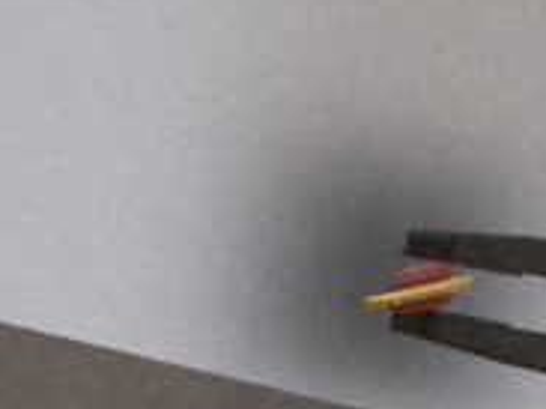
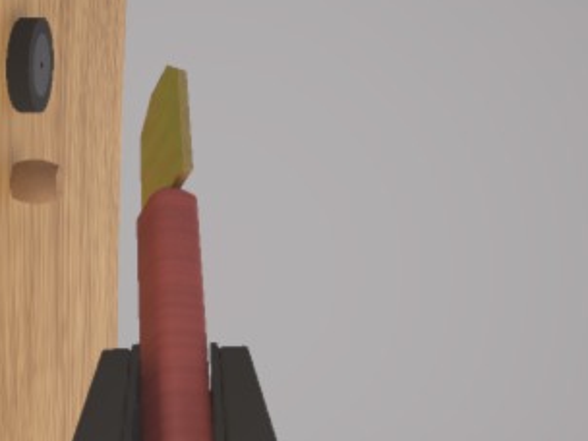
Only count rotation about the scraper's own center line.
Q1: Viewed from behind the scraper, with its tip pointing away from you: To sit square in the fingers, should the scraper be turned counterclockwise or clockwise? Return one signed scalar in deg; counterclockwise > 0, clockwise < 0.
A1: 22
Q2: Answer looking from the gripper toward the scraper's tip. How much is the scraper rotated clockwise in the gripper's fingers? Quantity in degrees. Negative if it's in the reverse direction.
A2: 22
